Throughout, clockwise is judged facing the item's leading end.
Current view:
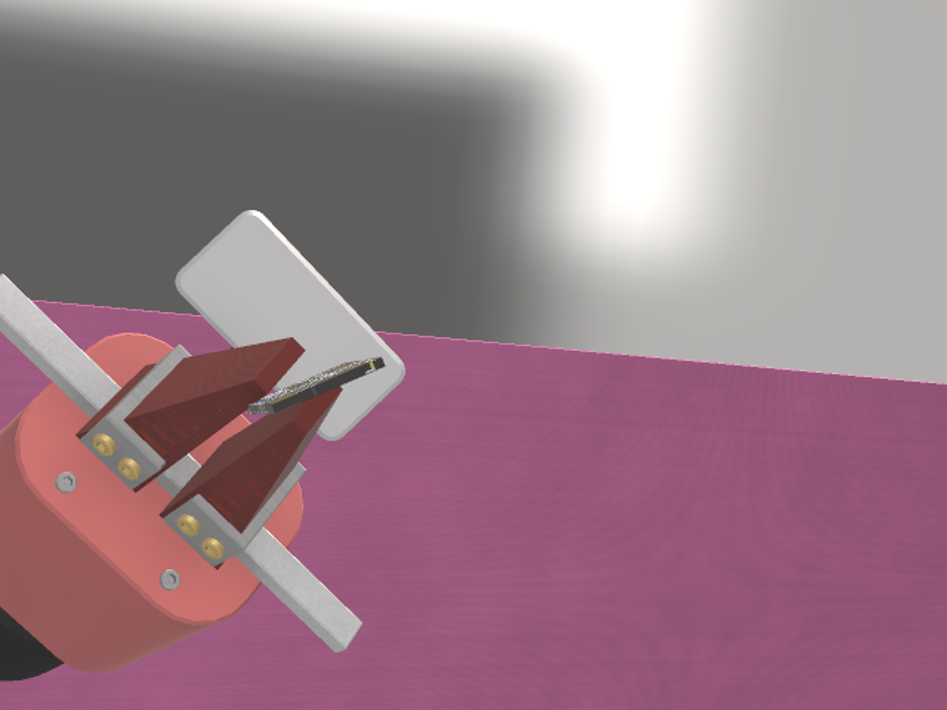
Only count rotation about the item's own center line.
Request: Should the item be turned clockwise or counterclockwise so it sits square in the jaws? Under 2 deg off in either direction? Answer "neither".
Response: counterclockwise
